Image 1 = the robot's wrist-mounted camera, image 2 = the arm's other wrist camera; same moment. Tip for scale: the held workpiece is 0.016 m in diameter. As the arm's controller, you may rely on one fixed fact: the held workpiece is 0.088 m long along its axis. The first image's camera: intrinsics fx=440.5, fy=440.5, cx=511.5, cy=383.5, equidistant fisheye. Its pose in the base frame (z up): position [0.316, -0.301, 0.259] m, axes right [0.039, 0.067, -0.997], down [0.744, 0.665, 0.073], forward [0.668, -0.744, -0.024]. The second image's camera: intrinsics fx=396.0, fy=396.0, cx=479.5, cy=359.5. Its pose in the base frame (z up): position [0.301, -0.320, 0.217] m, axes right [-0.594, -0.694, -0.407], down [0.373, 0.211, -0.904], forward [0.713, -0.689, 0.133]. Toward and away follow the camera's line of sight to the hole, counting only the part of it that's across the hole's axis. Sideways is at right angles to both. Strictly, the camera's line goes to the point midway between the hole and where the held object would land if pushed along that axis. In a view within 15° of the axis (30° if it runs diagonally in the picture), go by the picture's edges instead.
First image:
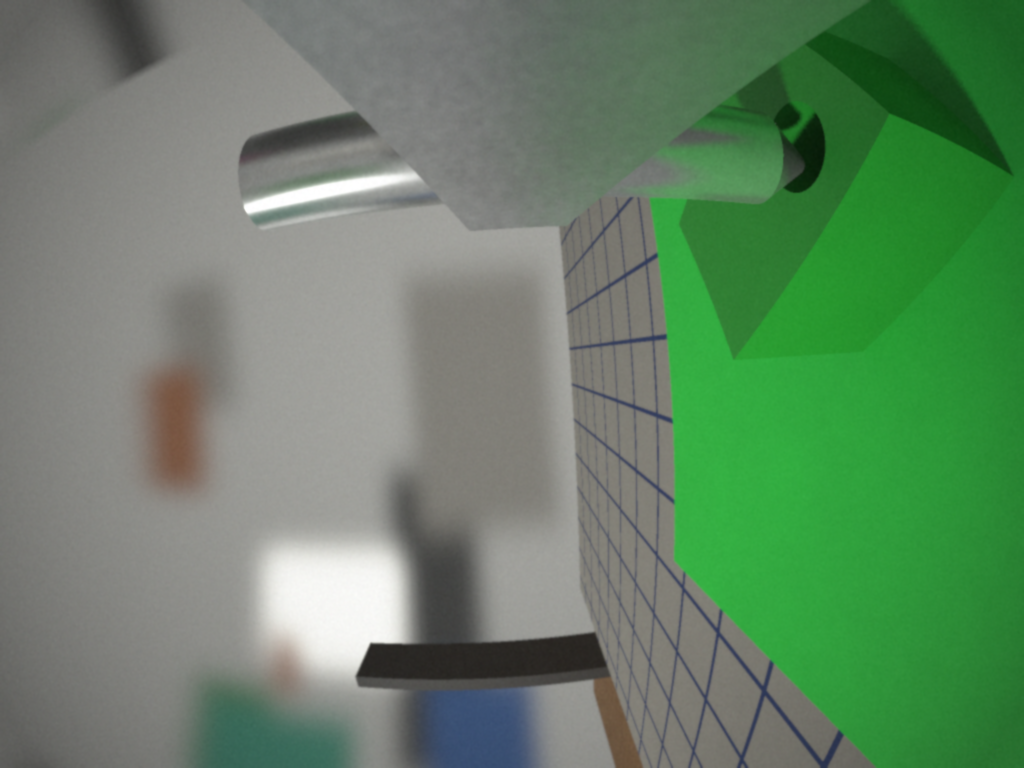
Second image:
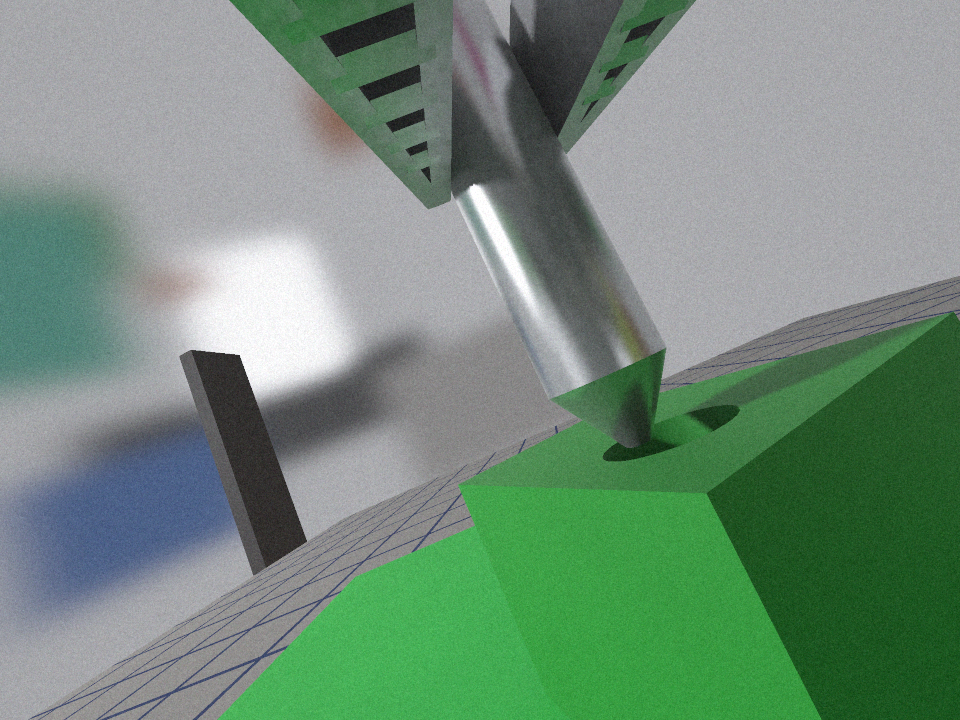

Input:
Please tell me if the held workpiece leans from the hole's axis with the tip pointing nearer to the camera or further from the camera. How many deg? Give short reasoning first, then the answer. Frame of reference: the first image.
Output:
If it were straight, the held workpiece would be seen about 51° from end-on
It's seen about 51° from end-on
Its back end leans 51 - 51 = 0°
So: 0°
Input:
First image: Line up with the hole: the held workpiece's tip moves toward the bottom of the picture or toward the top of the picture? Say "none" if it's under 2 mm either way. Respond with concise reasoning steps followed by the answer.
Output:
Tip at (798, 164), hole at (794, 146)
Gap along the axis ≈ 0.1 mm
Pushed straight in, it lands at (799, 164)
Its miss has a component of 16.9 px toward the bottom of the picture
Scale that way ≈ 5.47 px/mm
Offset = 16.9 / 5.47 = 3.1 mm
So: up
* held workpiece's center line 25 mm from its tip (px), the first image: (671, 148)
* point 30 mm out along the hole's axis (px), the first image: (638, 126)
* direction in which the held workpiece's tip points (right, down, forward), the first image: [1.00, -0.07, 0.02]
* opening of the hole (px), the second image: (666, 432)
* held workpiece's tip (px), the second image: (639, 442)
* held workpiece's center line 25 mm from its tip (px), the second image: (553, 270)
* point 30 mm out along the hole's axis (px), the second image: (562, 226)
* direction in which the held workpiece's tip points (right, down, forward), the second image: [0.41, 0.90, -0.13]
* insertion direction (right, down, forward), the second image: [0.41, 0.90, -0.13]
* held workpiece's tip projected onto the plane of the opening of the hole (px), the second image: (639, 443)
